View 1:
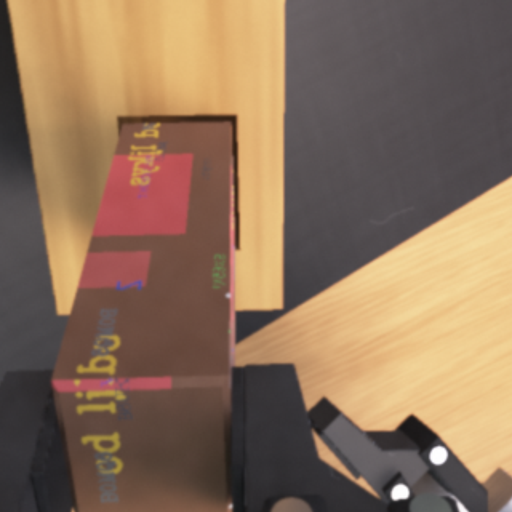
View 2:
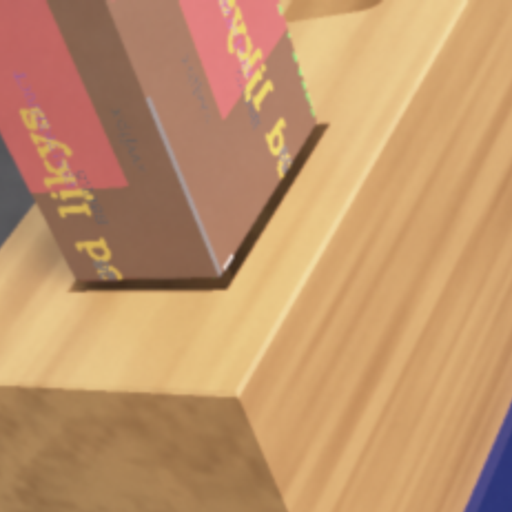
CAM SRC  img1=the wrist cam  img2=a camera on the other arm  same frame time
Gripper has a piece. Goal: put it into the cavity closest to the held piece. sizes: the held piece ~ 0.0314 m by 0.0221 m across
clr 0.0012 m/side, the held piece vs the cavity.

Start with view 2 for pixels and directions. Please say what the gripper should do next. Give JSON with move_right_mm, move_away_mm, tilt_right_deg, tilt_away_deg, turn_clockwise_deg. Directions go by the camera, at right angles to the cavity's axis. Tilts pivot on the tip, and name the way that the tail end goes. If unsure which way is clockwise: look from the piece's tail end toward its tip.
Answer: {"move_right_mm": 0.0, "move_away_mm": 0.0, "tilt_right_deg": 0, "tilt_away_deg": 0, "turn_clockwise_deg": 0}
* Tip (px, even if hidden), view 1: [181, 186]
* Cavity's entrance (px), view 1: [181, 186]
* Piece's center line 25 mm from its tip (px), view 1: [173, 254]
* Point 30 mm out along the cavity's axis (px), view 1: [172, 269]
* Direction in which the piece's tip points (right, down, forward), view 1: [-0.04, -0.47, 0.88]
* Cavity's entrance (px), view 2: [199, 207]
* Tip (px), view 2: [198, 206]
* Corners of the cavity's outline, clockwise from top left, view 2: [176, 137], [331, 122], [227, 290], [66, 292]
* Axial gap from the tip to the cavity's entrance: 0.2 mm
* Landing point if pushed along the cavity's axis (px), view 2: [199, 207]
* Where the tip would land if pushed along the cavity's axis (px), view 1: [181, 186]
